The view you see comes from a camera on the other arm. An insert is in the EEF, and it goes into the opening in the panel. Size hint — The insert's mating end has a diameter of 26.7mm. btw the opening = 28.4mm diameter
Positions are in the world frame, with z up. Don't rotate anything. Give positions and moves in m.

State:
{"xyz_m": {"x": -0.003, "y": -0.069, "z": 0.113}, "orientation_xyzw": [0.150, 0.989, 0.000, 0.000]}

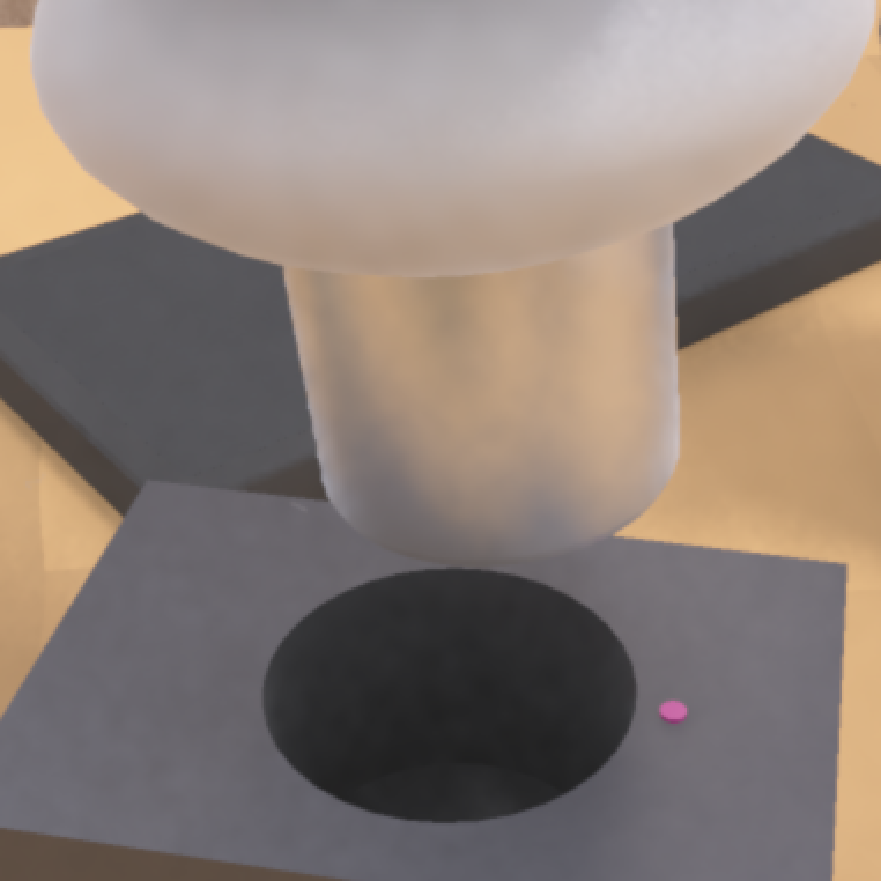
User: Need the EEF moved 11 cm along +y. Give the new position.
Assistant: {"x": -0.003, "y": 0.041, "z": 0.113}
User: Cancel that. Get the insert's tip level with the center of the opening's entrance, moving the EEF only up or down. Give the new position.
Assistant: {"x": -0.003, "y": -0.069, "z": 0.100}
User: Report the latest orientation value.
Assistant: [0.150, 0.989, 0.000, 0.000]
